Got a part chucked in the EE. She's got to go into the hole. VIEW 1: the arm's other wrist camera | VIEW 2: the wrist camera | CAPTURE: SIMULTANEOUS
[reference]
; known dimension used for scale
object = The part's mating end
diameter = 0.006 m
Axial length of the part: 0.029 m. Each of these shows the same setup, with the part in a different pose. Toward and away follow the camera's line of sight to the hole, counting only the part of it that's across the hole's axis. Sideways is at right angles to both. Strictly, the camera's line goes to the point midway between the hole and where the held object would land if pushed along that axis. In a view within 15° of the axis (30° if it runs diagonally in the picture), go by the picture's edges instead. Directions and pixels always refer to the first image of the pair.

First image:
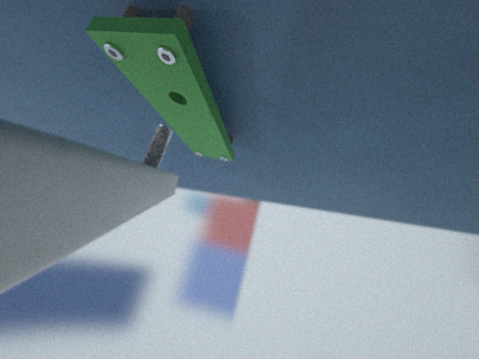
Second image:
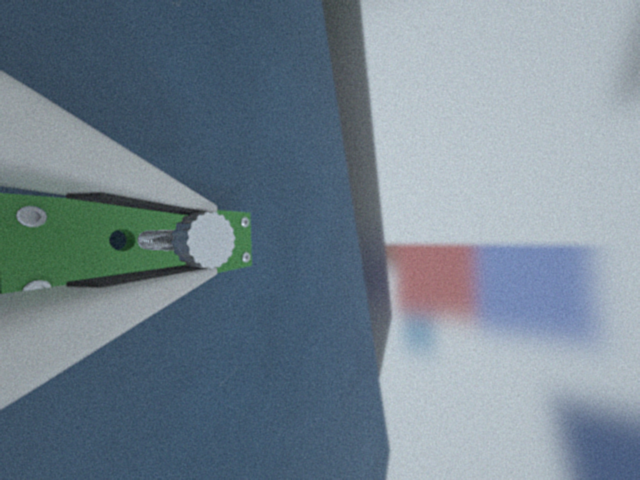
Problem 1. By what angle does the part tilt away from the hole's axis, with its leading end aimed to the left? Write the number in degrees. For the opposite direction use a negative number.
0

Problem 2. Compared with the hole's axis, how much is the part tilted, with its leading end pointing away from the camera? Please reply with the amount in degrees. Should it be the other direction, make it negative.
0
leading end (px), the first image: (165, 128)
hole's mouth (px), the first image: (178, 98)

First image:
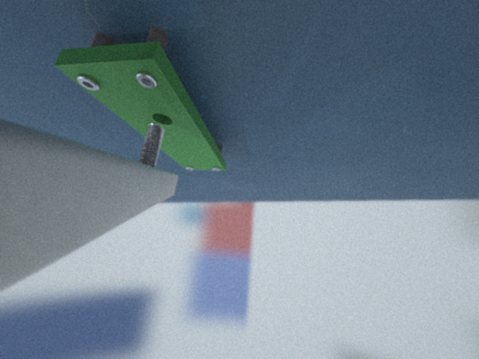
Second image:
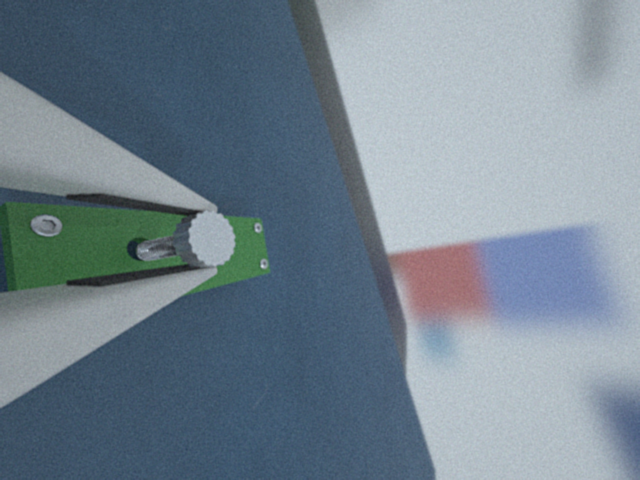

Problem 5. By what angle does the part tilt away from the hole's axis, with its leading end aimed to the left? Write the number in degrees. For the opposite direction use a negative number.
-1

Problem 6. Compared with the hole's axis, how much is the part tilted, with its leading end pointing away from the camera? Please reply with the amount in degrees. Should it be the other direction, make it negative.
-2
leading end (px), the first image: (156, 127)
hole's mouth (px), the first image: (162, 119)

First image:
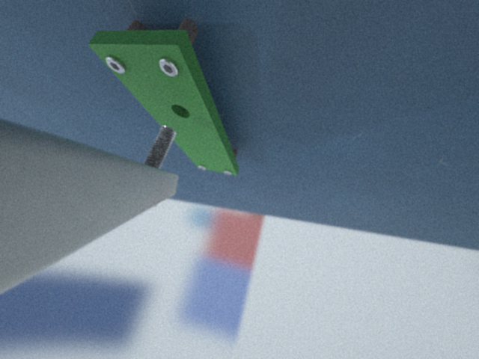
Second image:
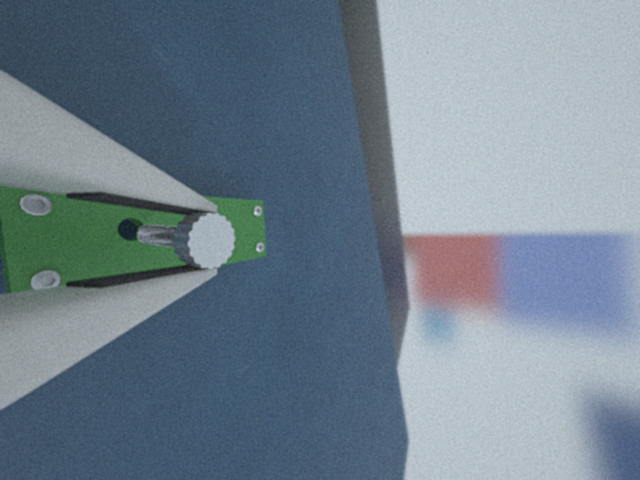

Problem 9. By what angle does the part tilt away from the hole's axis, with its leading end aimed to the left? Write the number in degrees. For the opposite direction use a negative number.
-1

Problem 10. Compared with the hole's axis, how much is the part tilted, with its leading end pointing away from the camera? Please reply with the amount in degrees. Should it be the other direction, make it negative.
-6
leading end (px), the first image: (169, 129)
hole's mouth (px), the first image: (180, 111)

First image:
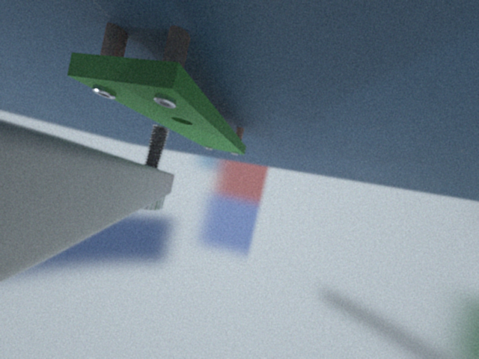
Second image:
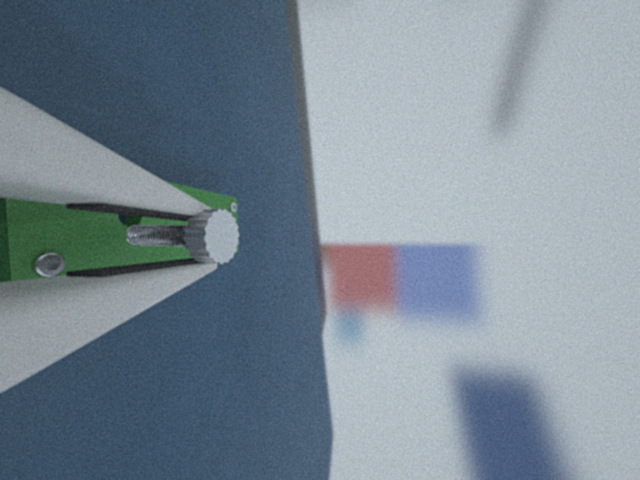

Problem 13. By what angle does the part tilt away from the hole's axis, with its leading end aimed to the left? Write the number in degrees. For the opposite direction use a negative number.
-2

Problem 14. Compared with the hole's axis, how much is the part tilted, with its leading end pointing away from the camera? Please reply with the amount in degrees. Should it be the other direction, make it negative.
+2
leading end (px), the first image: (161, 127)
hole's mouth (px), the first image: (182, 121)

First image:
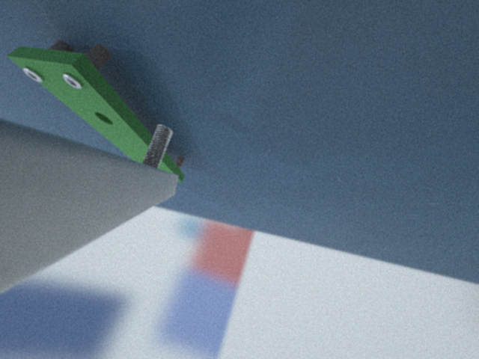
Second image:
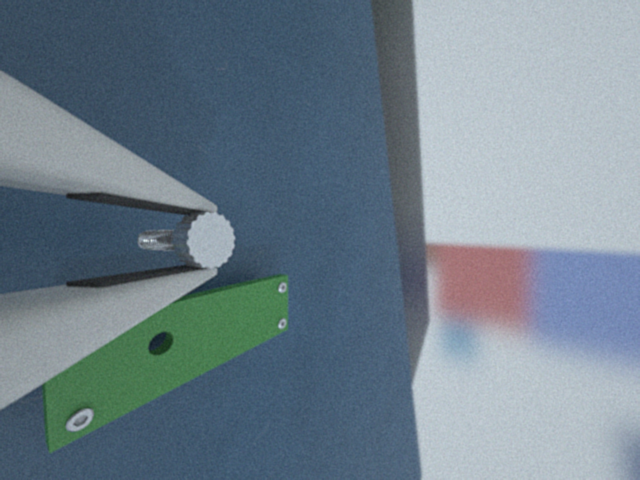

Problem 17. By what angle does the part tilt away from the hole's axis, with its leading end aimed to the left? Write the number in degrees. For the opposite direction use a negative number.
+8

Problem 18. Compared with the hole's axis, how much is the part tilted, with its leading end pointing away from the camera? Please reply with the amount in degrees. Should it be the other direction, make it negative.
-4
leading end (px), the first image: (165, 128)
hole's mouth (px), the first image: (104, 118)
